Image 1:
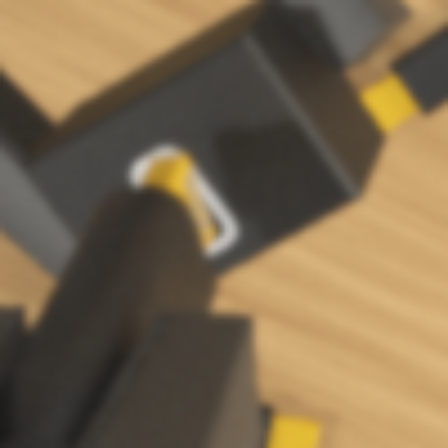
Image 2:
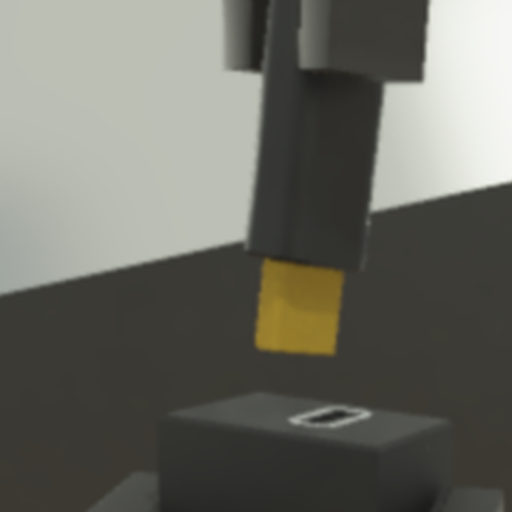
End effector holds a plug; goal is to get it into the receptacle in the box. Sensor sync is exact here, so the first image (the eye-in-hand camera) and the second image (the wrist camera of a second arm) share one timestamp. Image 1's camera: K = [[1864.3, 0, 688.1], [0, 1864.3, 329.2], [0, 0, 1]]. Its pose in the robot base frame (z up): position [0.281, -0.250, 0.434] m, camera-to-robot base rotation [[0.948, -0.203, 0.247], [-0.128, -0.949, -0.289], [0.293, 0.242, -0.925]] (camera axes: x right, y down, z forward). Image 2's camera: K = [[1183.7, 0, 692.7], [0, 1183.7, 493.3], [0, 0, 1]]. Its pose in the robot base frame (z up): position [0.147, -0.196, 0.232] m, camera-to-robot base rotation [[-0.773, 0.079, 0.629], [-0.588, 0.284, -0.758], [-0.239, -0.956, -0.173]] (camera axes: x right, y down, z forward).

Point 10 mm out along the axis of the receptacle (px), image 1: (161, 238)
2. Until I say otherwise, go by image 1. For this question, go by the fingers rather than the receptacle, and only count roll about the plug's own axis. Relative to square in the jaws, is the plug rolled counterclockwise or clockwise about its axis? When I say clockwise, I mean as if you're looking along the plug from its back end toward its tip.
Counterclockwise
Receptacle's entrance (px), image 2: (331, 417)
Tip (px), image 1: (182, 197)
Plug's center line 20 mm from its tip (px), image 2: (312, 194)
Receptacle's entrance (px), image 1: (184, 203)
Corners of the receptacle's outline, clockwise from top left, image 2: (293, 421), (336, 409), (367, 413), (326, 426)
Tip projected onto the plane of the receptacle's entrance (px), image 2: (294, 415)
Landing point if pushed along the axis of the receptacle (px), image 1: (201, 168)
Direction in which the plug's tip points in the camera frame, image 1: [-0.02, -0.53, 0.85]
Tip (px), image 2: (295, 351)
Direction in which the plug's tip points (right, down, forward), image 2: [-0.16, 0.97, 0.16]
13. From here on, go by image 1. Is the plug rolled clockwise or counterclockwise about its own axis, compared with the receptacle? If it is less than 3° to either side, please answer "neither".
Clockwise
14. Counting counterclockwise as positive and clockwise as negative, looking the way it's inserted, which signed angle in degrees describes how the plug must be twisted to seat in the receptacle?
19.1°
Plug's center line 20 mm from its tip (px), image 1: (137, 295)
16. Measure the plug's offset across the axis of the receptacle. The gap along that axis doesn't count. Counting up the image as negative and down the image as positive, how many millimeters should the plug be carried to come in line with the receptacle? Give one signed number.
+4.0 mm
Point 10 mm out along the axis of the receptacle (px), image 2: (333, 342)
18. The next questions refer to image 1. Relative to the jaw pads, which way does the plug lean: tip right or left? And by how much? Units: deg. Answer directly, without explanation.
0.8° left
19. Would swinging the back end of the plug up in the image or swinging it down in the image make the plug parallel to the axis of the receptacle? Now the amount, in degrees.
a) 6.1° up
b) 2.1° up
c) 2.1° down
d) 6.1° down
a
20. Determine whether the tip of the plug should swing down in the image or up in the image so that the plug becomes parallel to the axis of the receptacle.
Down
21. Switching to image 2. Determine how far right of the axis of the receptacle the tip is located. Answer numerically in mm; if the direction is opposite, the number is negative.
-4.7
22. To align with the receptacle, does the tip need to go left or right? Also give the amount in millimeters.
4.7 mm right
